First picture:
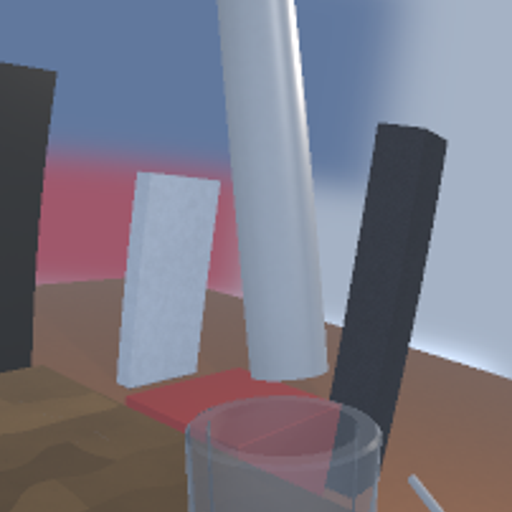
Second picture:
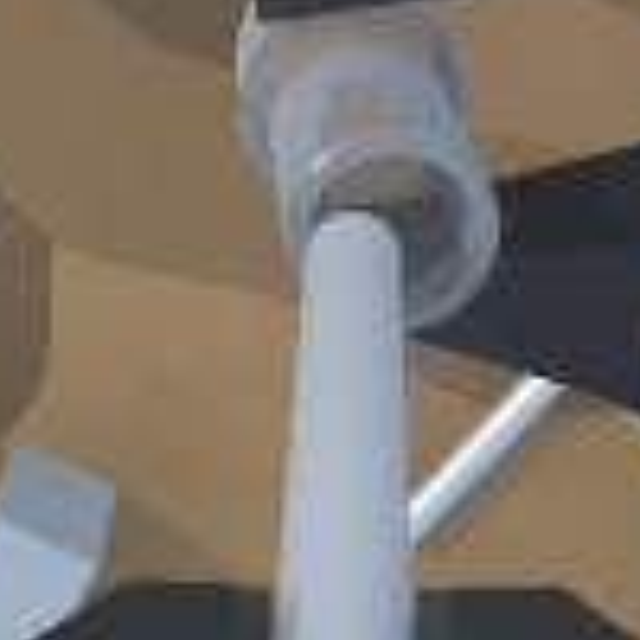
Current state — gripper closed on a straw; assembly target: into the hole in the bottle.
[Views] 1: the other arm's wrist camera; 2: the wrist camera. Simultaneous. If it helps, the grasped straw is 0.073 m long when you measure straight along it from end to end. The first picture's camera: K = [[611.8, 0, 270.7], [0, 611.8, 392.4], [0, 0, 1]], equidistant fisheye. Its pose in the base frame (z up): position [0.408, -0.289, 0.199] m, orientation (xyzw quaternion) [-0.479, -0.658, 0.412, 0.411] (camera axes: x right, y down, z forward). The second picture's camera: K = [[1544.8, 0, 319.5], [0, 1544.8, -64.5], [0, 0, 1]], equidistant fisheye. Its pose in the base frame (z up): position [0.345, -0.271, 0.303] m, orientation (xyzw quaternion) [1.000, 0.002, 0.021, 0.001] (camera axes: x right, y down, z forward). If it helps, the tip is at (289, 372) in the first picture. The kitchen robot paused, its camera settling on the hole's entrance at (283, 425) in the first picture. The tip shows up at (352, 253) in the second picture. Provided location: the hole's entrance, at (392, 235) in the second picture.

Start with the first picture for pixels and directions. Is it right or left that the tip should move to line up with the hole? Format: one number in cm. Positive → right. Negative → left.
-0.1

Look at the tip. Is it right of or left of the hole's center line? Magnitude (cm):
0.1 cm right

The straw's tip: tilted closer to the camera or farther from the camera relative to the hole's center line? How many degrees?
6° closer

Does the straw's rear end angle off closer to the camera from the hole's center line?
no
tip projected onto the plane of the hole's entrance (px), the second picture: (349, 237)
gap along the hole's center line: 0.4 cm
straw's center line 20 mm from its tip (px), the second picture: (349, 383)
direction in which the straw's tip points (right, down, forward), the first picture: [0.09, 0.97, 0.21]
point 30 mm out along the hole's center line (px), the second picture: (439, 391)

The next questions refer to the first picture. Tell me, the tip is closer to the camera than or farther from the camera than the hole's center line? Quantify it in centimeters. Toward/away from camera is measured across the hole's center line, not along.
0.4 cm farther

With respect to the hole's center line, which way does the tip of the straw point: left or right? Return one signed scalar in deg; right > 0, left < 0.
5

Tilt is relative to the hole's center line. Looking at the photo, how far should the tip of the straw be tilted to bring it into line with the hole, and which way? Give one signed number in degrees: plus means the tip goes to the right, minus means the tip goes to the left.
-5°
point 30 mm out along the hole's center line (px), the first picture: (283, 86)
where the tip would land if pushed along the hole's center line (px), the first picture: (289, 412)
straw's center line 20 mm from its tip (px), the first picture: (270, 161)

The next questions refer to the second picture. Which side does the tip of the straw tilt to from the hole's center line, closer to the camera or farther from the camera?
closer

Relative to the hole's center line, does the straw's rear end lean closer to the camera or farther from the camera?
farther
